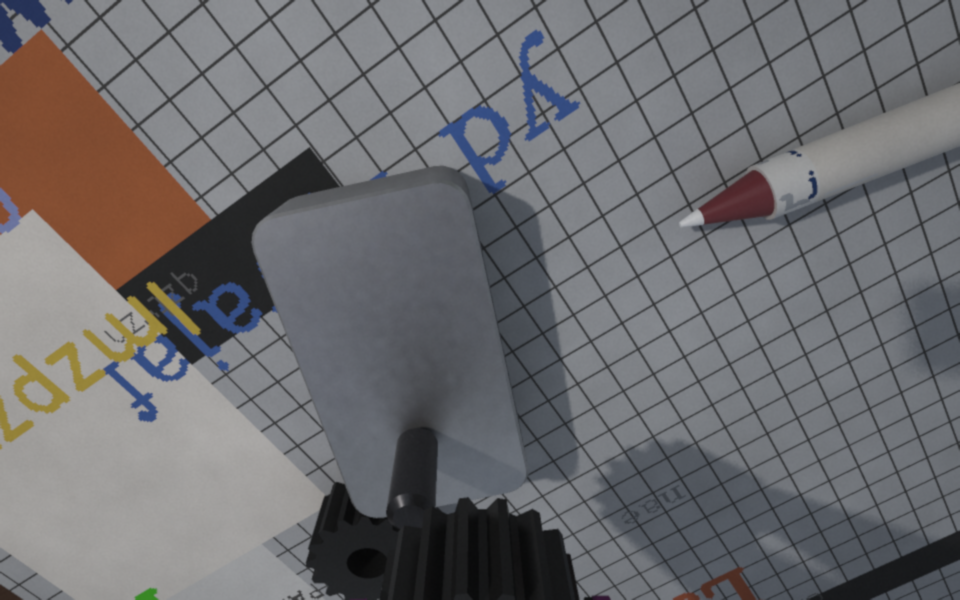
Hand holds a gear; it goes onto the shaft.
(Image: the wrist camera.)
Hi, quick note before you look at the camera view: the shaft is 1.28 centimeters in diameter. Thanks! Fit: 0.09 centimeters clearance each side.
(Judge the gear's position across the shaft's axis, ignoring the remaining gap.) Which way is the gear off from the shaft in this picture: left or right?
right
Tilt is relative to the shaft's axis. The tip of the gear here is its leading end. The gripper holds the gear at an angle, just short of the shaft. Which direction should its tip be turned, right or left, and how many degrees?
Left, 2 degrees
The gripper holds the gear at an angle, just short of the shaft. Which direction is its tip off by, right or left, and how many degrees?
Right, 2 degrees
